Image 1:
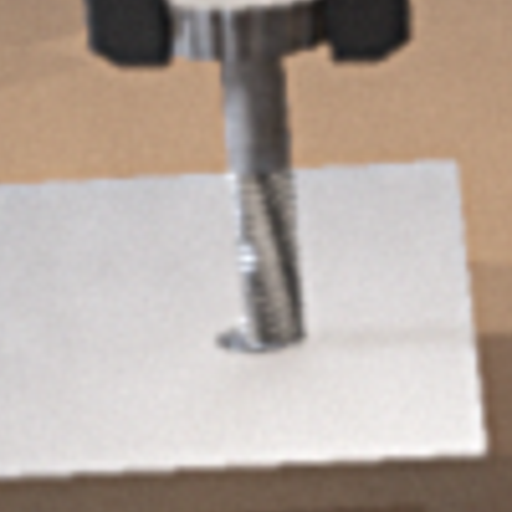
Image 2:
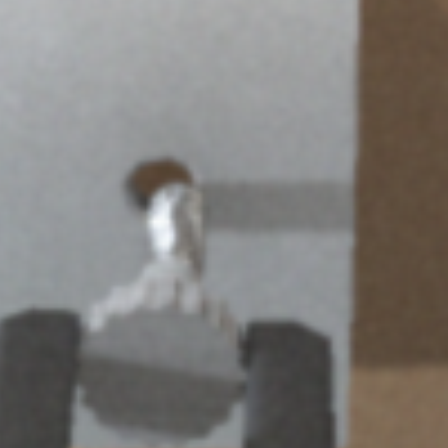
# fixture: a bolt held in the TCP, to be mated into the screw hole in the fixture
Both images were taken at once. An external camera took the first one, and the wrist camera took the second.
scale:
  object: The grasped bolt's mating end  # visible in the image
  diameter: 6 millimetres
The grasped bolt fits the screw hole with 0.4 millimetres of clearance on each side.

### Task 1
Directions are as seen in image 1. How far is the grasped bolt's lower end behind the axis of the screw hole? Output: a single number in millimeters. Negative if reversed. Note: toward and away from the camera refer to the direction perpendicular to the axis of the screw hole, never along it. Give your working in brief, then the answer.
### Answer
Image 1: tip at [275, 340], screw hole at [259, 338]
Image 2: tip at [178, 208], screw hole at [163, 191]
Let g be the gap along the axis, d the offset away from image 1's camera, and s the offset to the right in image 1
s ≈ 1.5 mm
In image 1 it looks -0.3 mm out along the axis: 0.95 g + 0.31 d = -0.3
In image 2 it looks 1.6 mm out along the axis: 0.48 g - 0.87 d - 0.13 s = 1.6
Solving: g = 0.3 mm, d = -1.9 mm
So: -1.9

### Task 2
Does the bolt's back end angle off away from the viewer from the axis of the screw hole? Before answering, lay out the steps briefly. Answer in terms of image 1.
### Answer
Tip at [275, 340]
30 mm back along its center line: [247, 12]
If it were straight, that would be at [252, 16]
The difference has a component of 3.9 px away from the viewer
At about 2.66 px/mm, that's 3.9 / 2.66 = 1.5 mm
Its back end leans asin(1.5 / 30) = 3° that way, so its tip points toward the viewer
So: yes

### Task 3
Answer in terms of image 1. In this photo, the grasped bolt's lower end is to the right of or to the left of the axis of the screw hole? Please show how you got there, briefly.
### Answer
Tip at [275, 340], screw hole at [259, 338]
Gap along the axis ≈ 0.3 mm
Pushed straight in, it lands at [275, 343]
Its miss has a component of 16.2 px to the right
Scale that way ≈ 11.09 px/mm
Offset = 16.2 / 11.09 = 1.5 mm
So: right
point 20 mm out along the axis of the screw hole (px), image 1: [243, 123]
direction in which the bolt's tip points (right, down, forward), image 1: [0.09, 0.99, 0.10]
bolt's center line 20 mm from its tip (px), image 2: [167, 307]
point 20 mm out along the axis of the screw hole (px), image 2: [153, 298]
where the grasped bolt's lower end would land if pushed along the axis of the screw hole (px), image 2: [178, 207]

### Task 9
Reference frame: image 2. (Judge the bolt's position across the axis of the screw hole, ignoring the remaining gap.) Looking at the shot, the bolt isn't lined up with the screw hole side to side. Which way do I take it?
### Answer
Left

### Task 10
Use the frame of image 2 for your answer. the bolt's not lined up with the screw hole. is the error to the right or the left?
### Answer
to the right
